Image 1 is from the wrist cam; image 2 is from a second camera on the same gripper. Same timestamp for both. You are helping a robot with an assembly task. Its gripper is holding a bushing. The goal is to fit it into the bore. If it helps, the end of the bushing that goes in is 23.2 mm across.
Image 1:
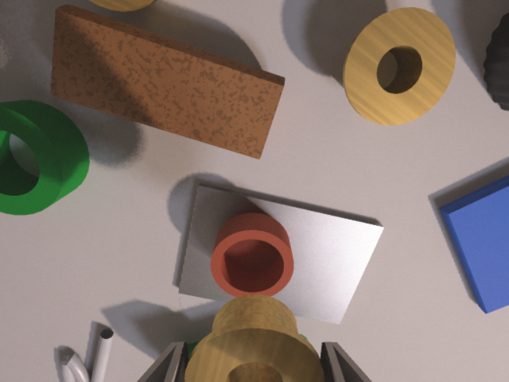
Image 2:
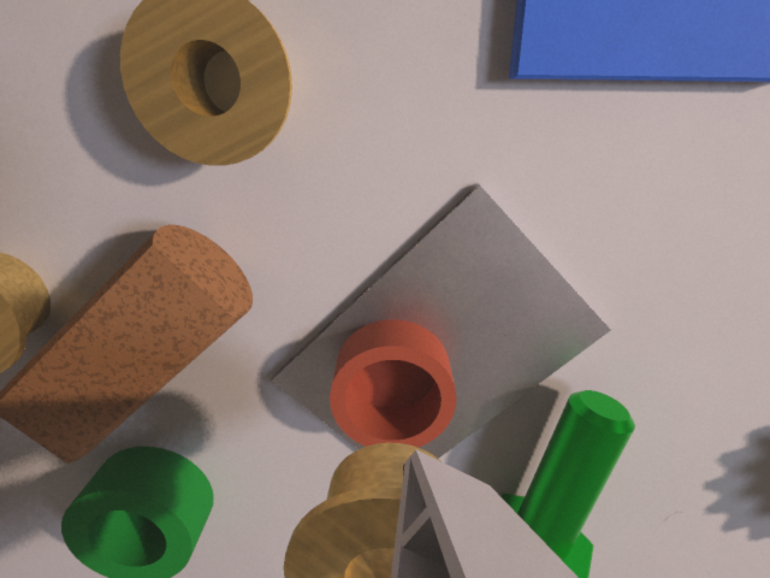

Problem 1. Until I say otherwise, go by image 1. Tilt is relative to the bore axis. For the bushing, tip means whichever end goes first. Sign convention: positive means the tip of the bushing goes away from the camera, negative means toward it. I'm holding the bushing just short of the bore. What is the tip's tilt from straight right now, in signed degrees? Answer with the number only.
3
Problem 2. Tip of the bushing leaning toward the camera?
No
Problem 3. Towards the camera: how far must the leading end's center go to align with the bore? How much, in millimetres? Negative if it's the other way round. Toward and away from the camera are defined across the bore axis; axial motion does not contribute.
-1
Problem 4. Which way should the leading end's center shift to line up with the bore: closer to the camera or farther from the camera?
Farther
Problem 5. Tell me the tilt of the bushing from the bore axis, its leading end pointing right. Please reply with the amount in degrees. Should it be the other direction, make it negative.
0
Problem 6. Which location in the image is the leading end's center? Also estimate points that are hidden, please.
(254, 329)
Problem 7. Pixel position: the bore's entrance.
(252, 266)
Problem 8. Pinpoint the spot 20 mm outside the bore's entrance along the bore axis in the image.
(251, 306)
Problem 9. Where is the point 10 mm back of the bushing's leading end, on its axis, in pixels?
(254, 360)
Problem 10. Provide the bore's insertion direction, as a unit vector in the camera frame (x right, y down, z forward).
[0.00, -0.37, 0.93]
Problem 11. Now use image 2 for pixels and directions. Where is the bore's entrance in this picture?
(393, 401)
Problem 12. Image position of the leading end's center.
(393, 495)
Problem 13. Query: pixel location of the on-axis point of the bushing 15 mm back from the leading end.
(388, 572)
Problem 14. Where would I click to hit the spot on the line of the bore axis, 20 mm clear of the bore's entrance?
(393, 461)
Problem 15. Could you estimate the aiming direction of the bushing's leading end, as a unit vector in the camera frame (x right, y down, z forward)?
[0.06, -0.35, 0.93]
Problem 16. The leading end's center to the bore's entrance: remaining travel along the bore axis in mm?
30 mm
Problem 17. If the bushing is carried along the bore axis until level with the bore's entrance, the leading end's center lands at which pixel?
(392, 397)
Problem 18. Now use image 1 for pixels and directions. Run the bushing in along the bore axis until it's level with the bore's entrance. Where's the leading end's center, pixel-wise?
(254, 265)
